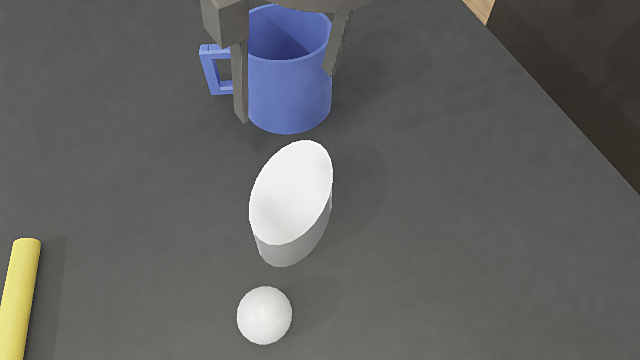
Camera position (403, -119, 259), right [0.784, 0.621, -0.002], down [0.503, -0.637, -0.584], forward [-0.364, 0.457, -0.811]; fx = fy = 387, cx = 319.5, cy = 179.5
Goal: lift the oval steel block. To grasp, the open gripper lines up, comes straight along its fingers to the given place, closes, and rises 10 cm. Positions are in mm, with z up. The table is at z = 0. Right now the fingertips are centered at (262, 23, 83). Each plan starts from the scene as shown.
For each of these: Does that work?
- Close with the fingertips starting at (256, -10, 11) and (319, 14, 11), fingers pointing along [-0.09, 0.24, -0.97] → Yes
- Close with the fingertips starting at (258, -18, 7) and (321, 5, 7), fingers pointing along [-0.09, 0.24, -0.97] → Yes
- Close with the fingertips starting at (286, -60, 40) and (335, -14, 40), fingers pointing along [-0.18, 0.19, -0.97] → No
